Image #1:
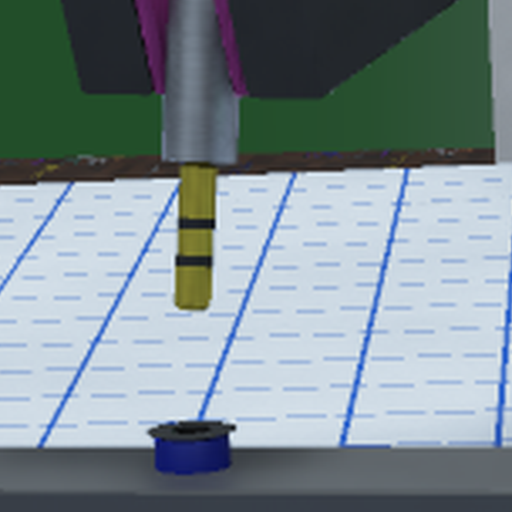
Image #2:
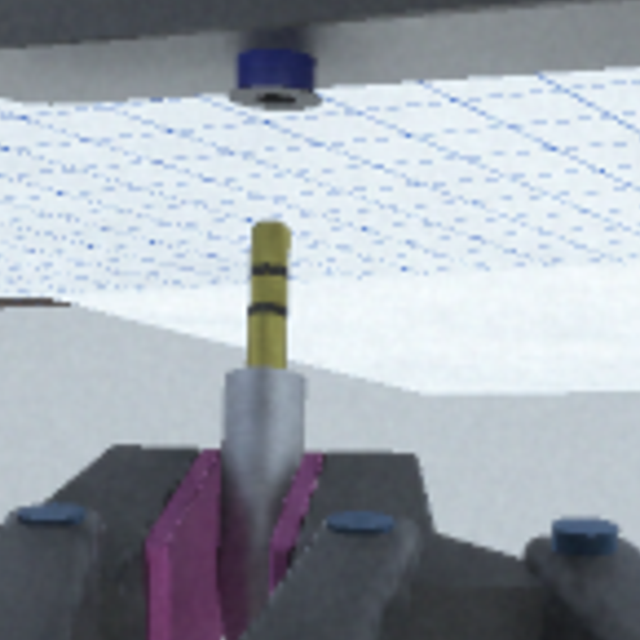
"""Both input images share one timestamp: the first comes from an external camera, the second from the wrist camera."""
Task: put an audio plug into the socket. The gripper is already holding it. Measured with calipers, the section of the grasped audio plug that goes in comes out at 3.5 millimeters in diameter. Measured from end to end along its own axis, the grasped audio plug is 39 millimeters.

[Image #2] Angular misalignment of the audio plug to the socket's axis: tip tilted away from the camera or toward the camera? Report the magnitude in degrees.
Away, 10.4 deg
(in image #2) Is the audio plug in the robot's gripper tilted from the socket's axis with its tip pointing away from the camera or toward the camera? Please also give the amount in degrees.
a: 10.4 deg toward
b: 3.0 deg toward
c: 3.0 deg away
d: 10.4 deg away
d
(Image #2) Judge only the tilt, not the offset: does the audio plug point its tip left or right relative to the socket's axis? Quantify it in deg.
Right, 0.7 deg
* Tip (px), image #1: (192, 310)
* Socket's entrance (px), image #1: (191, 430)
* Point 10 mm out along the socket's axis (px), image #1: (185, 326)
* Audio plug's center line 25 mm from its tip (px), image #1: (204, 45)
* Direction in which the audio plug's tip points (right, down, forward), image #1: [-0.05, 1.00, 0.00]
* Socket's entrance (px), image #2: (275, 98)
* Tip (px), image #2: (271, 224)
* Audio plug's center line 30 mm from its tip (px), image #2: (258, 560)
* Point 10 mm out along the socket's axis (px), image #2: (272, 212)
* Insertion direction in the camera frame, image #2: [0.03, -1.00, -0.02]
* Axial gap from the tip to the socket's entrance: 11 mm
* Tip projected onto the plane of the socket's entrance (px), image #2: (274, 95)
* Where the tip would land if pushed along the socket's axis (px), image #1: (198, 427)
